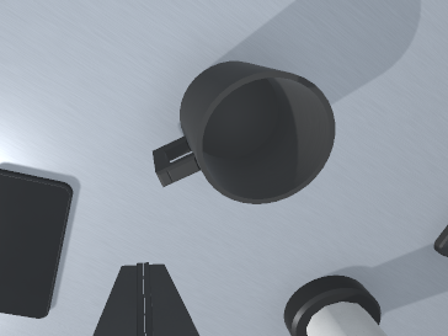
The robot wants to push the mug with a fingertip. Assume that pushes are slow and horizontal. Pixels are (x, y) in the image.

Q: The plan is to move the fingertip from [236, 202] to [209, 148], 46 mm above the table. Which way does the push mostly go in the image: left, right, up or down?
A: up

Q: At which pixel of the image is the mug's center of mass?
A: [234, 126]

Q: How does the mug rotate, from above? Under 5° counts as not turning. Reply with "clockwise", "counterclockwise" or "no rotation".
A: clockwise
